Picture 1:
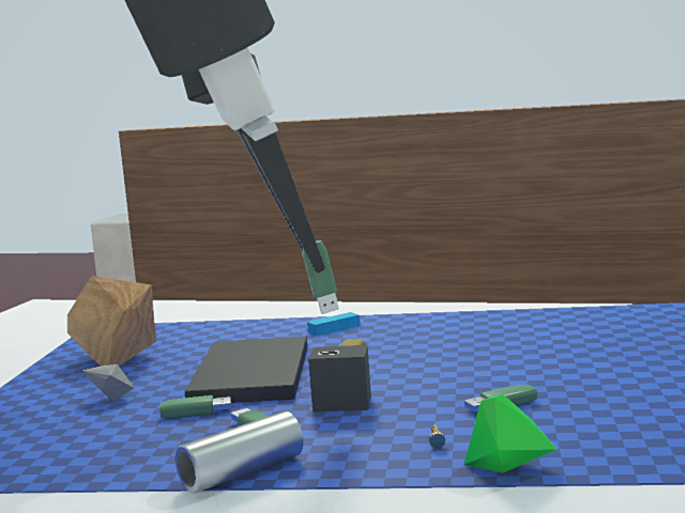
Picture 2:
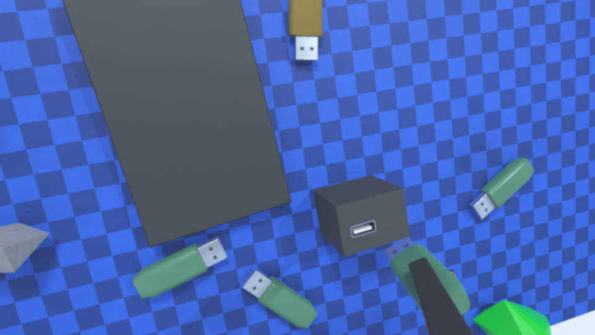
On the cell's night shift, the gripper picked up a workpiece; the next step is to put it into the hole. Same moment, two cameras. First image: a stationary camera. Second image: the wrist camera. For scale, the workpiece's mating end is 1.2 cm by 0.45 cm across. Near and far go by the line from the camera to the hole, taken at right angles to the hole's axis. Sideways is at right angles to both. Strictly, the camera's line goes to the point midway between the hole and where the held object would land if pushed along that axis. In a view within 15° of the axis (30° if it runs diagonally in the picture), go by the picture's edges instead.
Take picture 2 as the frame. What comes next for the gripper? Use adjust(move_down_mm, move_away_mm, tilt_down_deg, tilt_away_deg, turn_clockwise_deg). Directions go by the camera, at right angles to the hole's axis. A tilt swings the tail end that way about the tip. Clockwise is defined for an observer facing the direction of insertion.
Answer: adjust(2.4, -2.0, -8, 7, 20)
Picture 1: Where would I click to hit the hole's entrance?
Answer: [328, 353]
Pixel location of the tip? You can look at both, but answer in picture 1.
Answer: [330, 311]
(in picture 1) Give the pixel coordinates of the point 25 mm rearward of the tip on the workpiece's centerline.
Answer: [320, 275]
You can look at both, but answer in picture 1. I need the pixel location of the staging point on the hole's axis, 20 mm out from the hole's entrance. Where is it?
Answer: [326, 323]
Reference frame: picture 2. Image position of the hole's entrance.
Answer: [363, 228]
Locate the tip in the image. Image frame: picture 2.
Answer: [398, 247]
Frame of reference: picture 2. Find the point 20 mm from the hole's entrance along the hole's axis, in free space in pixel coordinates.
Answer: [382, 243]
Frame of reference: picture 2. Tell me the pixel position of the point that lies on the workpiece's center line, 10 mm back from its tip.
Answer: [406, 257]
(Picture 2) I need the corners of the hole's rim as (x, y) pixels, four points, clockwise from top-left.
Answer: [351, 227], [374, 221], [375, 230], [352, 236]
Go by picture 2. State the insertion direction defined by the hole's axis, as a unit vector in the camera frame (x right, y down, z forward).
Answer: [-0.26, -0.16, 0.95]
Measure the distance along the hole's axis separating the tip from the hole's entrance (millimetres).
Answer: 28.2 mm
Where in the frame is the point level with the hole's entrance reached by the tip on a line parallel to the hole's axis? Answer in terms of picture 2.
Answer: [369, 227]
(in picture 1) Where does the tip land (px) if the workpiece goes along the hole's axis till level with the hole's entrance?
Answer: [333, 352]
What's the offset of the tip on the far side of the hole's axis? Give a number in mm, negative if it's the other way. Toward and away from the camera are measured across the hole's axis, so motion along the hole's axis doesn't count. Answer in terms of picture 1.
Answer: -0.3
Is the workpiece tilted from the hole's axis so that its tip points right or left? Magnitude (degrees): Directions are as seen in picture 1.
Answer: Right, 10°
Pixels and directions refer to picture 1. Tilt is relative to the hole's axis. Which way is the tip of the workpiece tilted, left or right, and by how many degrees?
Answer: Right, 10 degrees
